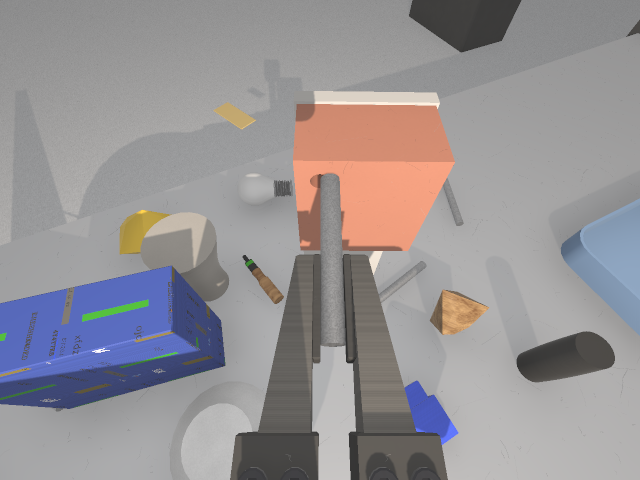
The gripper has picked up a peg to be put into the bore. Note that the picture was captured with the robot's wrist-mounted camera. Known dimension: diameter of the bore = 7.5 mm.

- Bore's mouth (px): [320, 181]
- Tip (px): [330, 179]
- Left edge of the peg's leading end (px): [320, 179]
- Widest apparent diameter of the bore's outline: 20 px
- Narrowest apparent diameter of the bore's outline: 14 px
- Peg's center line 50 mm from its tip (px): [332, 317]
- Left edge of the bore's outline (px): [310, 181]
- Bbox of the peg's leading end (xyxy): [320, 173, 339, 185]
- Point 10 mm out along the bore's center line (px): [320, 202]
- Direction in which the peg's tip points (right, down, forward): [0.00, -0.89, 0.47]
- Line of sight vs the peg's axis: 51°
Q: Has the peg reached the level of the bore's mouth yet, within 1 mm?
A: Yes
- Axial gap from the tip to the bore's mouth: 0.4 mm
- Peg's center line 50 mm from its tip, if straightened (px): [333, 313]
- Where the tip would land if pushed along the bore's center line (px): [330, 178]
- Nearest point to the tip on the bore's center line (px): [320, 182]
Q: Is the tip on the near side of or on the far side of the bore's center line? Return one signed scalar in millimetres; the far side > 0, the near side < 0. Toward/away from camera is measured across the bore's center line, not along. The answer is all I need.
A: -1.2
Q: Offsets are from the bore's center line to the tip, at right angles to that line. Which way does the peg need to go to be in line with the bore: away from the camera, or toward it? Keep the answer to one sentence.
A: It needs to go away from the camera.
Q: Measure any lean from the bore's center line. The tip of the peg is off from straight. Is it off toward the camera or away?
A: toward
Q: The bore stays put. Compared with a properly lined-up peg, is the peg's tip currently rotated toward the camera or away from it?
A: The tip is rotated 4° toward the camera.
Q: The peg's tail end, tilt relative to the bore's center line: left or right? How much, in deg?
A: 0°
